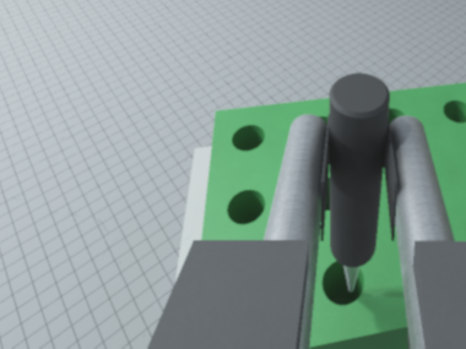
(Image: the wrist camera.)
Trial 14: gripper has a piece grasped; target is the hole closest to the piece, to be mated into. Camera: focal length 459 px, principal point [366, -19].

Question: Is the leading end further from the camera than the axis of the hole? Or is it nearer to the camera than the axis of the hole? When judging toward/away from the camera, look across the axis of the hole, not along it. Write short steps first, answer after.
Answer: Leading end at [351, 289], hole at [343, 281]
Gap along the axis ≈ 2.6 mm
Pushed straight in, it lands at [350, 292]
Its miss has a component of 10.6 px nearer to the camera
Scale that way ≈ 2.7 px/mm
Offset = 10.6 / 2.7 = 3.9 mm
Answer: nearer
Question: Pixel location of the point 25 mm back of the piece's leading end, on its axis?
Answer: [352, 256]
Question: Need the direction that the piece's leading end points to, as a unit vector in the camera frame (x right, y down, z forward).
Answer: [-0.04, 0.85, 0.53]
